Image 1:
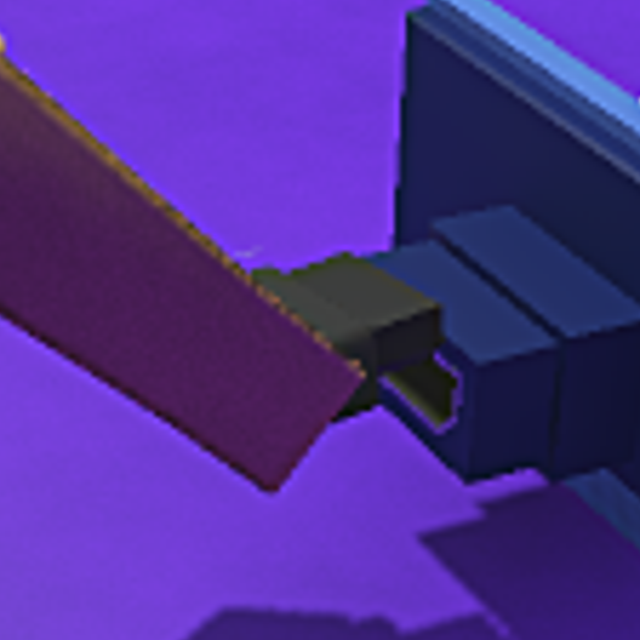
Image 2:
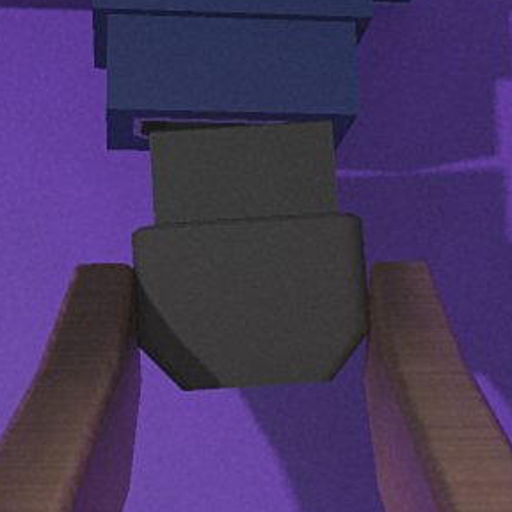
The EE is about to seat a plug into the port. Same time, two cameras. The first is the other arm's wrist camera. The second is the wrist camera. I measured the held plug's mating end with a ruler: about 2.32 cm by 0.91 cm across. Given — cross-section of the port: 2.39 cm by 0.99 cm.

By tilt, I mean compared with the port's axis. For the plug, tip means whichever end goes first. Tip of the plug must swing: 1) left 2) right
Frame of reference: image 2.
2

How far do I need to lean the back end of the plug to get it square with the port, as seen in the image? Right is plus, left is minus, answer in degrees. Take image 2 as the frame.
-3°

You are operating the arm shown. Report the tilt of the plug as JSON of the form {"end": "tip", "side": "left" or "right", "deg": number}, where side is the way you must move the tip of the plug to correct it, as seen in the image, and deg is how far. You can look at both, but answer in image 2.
{"end": "tip", "side": "right", "deg": 3}

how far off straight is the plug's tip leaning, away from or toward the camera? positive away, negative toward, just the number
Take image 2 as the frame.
-6°

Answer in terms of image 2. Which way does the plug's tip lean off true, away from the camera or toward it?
Toward

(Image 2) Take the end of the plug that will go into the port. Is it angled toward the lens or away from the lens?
Toward the lens

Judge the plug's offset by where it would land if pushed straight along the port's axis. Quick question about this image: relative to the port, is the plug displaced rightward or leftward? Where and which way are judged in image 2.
It's displaced rightward.

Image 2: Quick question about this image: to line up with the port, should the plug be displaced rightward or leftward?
It should be displaced leftward.

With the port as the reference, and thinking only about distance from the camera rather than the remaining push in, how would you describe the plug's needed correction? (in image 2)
Further from the camera

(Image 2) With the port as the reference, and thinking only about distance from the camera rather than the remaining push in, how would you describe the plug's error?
Closer to the camera than the target
